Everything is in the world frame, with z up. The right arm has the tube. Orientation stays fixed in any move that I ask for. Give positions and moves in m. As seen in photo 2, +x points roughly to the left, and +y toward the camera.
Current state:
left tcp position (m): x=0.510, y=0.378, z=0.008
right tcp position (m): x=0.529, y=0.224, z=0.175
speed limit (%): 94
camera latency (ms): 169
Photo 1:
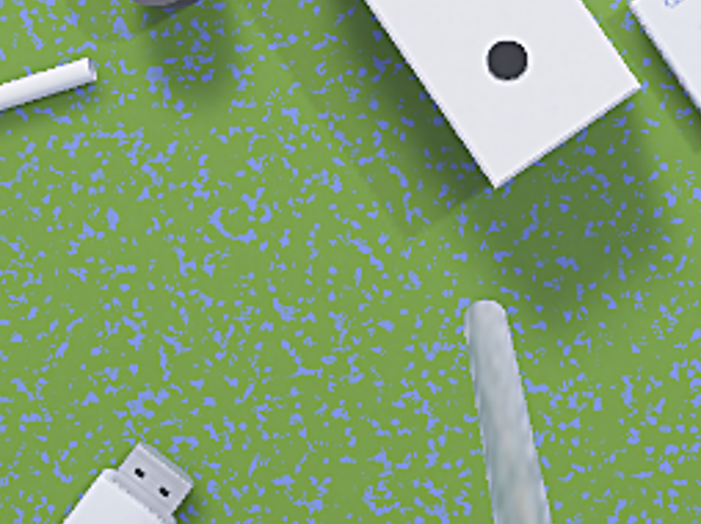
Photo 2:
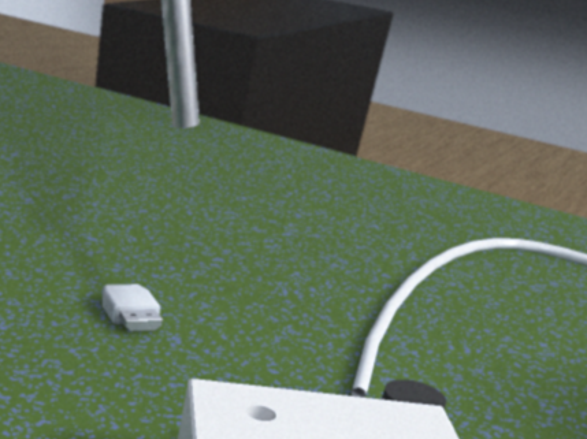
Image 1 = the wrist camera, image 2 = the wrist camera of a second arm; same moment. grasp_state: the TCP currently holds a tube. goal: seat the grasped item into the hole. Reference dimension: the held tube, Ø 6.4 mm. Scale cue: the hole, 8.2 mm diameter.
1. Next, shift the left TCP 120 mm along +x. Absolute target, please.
x=0.630, y=0.378, z=0.008
